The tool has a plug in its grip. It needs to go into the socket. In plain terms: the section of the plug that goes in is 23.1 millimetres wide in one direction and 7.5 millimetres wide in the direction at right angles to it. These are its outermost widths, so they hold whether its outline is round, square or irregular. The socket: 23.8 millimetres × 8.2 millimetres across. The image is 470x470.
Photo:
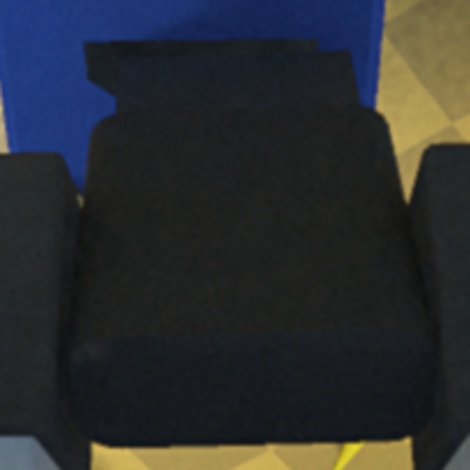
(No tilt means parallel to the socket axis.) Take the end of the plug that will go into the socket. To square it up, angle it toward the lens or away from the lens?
Toward the lens
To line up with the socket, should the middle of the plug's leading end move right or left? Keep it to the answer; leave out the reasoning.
left
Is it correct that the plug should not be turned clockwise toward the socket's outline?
No
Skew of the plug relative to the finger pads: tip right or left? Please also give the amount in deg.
1° left
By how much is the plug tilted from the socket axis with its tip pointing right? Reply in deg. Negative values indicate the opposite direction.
-1
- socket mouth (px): (200, 71)
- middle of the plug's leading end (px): (235, 83)
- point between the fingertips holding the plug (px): (243, 203)
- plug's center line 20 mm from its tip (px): (242, 210)
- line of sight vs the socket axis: 38°
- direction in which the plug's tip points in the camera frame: [0.02, -0.54, 0.84]
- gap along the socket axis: 2.1 mm
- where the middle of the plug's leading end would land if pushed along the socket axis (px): (234, 71)
